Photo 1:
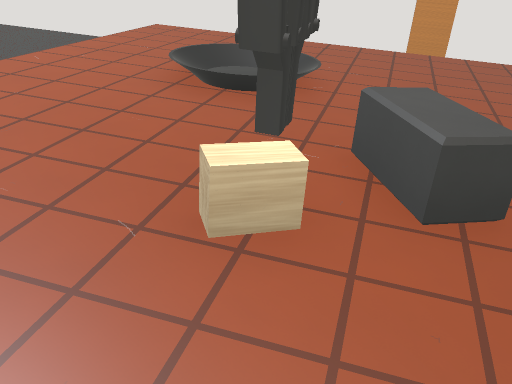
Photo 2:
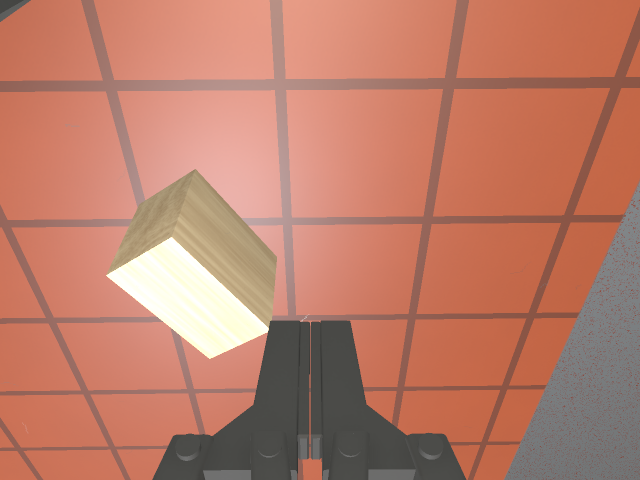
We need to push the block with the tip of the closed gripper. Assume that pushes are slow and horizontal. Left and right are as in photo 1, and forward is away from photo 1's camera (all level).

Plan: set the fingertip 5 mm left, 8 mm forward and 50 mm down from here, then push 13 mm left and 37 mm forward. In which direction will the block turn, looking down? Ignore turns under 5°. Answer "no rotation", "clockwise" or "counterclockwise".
clockwise
